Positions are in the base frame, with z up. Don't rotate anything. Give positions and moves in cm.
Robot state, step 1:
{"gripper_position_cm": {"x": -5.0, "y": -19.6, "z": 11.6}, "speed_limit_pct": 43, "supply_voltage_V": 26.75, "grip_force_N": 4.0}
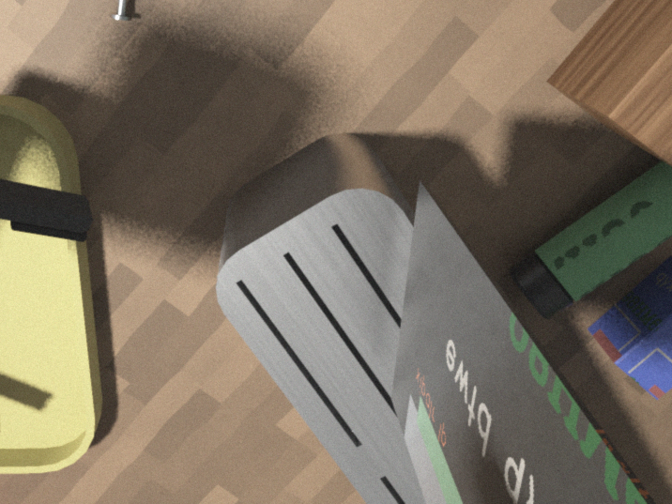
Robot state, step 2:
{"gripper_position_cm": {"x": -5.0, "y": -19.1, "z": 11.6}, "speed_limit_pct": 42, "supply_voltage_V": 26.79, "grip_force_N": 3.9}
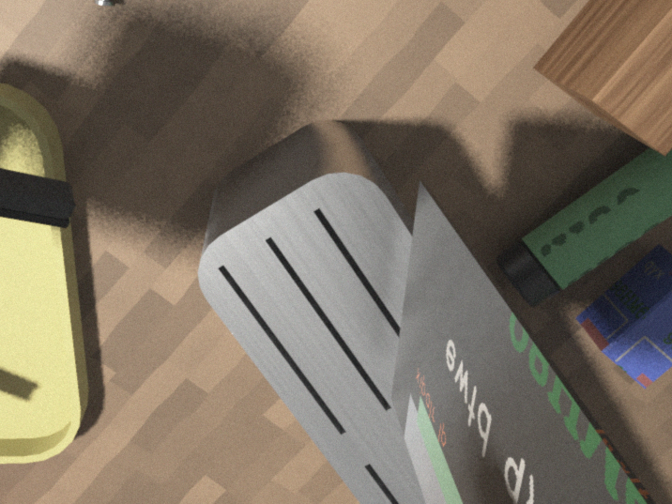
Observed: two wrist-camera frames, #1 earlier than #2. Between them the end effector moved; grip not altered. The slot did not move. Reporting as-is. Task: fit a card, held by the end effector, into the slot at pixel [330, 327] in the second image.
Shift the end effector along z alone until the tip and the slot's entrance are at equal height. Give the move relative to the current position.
{"x": 0.0, "y": 0.0, "z": -0.8}
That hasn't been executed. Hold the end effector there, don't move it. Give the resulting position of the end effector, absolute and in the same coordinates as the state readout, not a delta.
{"x": -5.0, "y": -19.1, "z": 11.6}
